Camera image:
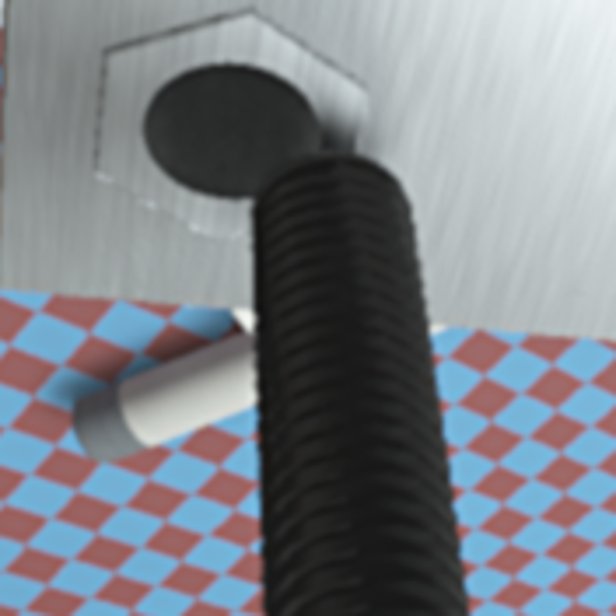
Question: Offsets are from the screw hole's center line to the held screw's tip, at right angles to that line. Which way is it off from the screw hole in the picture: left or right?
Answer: Right

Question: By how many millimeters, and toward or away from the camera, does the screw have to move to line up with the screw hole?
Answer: 7 mm toward the camera.

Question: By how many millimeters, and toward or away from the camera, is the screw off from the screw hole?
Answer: 7 mm away from the camera.
